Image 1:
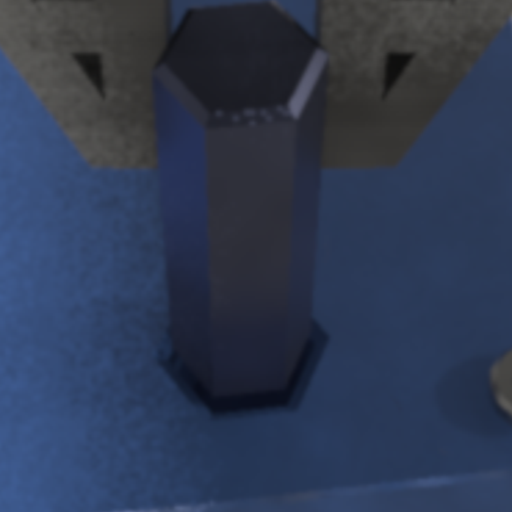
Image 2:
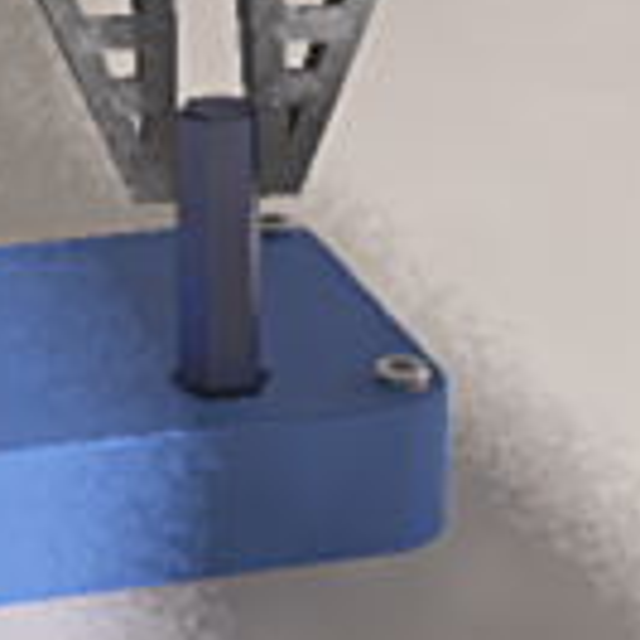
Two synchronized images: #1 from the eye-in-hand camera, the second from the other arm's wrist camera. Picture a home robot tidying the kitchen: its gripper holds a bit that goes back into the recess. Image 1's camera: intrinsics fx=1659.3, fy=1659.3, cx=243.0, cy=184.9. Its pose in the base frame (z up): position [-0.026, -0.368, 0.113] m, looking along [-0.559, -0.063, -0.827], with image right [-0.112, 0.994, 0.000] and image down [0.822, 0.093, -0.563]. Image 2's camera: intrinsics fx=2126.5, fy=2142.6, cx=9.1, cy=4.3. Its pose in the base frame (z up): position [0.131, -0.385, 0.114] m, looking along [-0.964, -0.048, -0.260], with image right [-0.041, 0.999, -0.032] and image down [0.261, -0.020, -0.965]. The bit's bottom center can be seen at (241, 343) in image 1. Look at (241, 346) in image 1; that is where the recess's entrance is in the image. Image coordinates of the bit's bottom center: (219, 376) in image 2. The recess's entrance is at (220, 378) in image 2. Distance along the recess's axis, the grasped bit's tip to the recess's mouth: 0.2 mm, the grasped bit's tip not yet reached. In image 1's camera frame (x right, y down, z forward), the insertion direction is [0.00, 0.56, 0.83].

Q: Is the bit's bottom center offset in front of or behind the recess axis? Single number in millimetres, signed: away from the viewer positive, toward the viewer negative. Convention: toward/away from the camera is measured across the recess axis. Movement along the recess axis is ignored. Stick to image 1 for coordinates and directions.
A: 0
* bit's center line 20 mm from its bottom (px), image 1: (241, 169)
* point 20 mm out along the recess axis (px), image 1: (241, 174)
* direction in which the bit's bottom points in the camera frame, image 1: [0.00, 0.56, 0.83]
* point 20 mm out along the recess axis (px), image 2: (218, 200)
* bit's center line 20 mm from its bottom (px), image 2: (218, 198)
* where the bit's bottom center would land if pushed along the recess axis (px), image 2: (219, 377)
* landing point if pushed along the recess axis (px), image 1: (241, 344)
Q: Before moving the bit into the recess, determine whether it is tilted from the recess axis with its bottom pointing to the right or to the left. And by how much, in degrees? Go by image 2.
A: 0.0°
